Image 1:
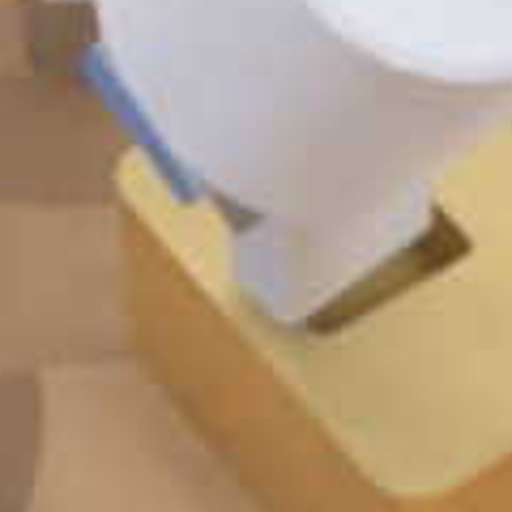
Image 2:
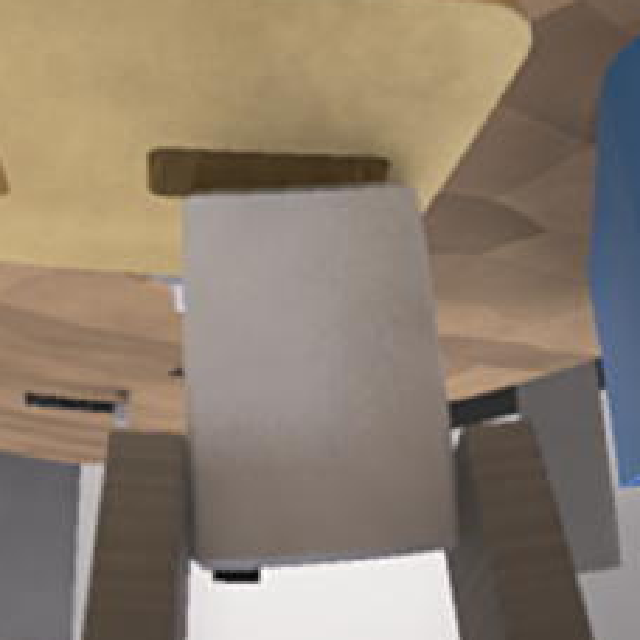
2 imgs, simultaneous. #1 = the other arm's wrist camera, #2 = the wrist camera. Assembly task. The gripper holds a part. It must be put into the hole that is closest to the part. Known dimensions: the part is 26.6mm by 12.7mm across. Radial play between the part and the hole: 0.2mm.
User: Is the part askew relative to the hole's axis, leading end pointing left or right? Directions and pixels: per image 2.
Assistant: Left
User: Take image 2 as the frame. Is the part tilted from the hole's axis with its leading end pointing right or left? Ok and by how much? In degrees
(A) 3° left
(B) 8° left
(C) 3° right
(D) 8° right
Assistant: A
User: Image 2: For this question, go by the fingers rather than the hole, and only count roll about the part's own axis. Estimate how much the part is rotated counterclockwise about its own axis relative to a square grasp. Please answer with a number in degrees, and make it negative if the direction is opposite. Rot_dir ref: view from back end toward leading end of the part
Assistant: 0
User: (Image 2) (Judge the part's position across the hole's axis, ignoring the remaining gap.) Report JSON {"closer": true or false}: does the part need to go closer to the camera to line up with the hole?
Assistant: {"closer": true}
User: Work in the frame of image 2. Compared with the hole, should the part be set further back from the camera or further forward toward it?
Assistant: Further forward
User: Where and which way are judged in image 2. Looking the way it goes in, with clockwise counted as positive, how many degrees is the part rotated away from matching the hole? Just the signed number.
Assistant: -5
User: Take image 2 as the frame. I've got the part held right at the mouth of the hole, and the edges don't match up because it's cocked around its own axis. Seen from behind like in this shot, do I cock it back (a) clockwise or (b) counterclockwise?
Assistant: a
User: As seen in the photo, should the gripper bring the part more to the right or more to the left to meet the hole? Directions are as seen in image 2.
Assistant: It should bring it more to the left.
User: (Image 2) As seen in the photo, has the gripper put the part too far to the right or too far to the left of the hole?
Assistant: It has put it too far to the right.
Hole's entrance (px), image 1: (372, 262)
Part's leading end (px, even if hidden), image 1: (332, 252)
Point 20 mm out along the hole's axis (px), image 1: (381, 166)
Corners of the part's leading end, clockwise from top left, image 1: (238, 278), (372, 182), (424, 226), (289, 325)
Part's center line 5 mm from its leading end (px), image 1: (331, 229)
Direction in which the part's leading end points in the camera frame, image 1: [0.02, 0.54, 0.84]
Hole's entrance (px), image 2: (266, 179)
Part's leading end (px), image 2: (297, 204)
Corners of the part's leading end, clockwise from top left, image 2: (192, 190), (406, 180), (392, 214), (196, 224)
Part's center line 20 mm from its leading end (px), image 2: (311, 370)
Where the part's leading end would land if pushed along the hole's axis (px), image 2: (297, 193)
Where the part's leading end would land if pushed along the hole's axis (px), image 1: (331, 258)
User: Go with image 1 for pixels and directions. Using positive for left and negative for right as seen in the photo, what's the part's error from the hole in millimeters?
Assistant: +5.5 mm
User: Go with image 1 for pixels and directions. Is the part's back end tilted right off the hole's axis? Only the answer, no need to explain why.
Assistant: No
